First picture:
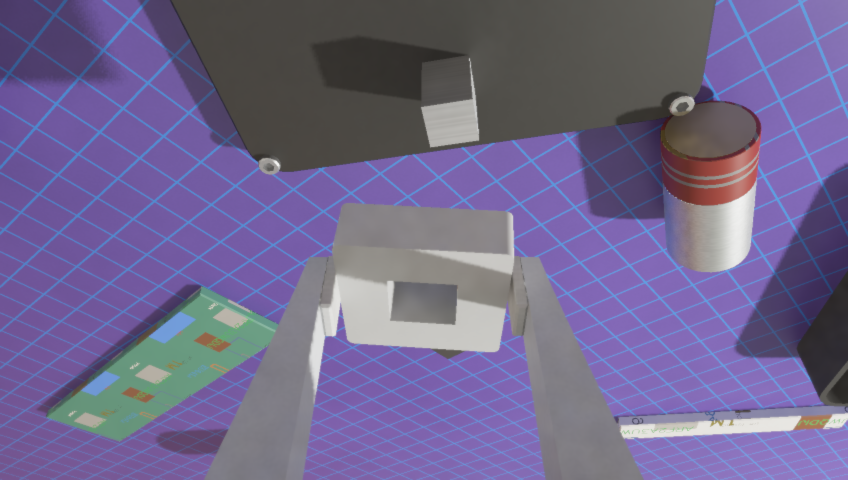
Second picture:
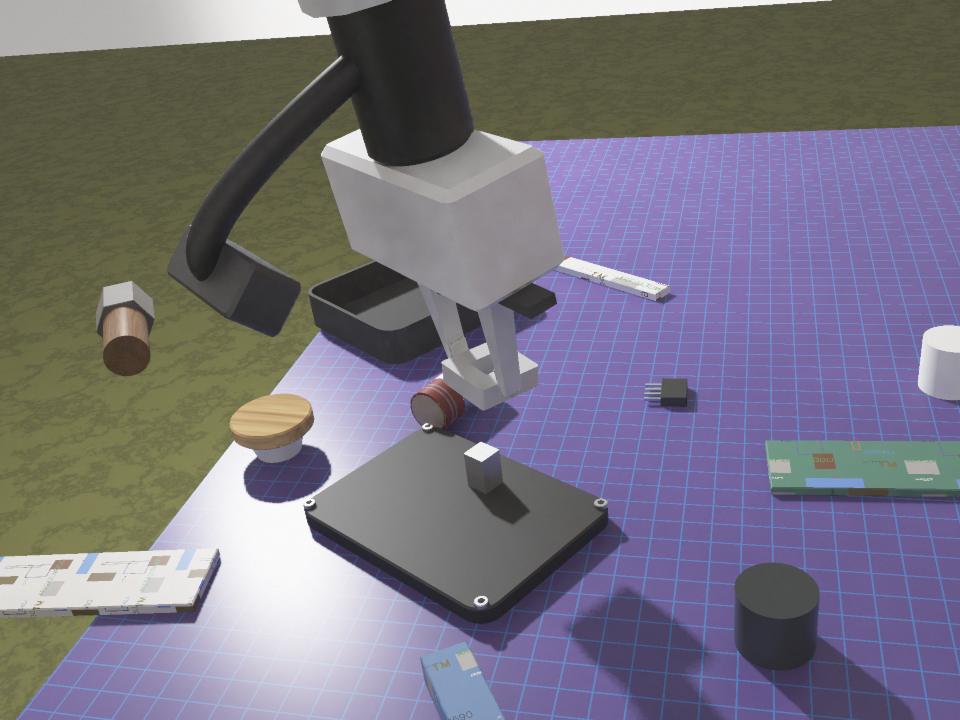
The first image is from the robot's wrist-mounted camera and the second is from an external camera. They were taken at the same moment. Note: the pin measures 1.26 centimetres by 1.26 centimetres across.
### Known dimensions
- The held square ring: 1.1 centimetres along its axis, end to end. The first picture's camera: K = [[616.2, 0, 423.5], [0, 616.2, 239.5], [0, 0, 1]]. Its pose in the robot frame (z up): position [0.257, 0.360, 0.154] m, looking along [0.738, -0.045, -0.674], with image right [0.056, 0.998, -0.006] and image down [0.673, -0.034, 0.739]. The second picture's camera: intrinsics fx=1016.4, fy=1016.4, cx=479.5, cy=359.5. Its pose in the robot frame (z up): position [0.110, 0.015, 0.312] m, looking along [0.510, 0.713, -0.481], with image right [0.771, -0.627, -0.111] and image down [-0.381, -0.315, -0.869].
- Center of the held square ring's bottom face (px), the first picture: (426, 261)
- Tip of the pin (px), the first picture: (450, 124)
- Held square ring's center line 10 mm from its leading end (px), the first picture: (422, 299)
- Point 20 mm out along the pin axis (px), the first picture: (452, 178)
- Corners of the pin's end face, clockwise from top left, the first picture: (421, 107), (472, 99), (479, 140), (430, 147)
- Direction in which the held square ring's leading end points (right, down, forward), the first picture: [0.07, -0.75, 0.66]
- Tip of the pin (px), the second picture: (481, 451)
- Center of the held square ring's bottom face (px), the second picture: (490, 383)
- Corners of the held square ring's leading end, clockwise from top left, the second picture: (442, 381), (497, 357), (540, 385), (483, 411)
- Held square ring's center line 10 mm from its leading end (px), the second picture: (489, 365)
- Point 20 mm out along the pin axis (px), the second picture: (476, 417)
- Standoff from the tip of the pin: 39.0 mm
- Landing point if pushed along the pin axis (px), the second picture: (499, 451)
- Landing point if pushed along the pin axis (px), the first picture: (426, 144)
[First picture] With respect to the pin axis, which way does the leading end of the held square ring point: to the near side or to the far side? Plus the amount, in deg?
1° to the near side
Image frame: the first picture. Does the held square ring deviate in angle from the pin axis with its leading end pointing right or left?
Right
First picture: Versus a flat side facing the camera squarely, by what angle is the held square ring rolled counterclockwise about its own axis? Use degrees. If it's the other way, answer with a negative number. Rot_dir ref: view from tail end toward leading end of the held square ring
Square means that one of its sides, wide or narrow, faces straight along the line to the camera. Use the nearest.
3
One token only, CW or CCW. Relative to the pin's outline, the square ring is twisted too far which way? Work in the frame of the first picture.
CW
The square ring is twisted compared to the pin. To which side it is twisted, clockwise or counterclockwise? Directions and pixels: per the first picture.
Clockwise
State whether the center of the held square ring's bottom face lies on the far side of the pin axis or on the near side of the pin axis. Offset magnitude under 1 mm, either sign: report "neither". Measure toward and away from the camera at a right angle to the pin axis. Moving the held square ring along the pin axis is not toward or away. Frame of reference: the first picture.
Far side
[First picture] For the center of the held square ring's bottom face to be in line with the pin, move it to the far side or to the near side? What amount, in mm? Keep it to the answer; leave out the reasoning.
6.4 mm to the near side
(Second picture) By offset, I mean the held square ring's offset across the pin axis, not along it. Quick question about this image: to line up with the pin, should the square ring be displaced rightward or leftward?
It should be displaced leftward.
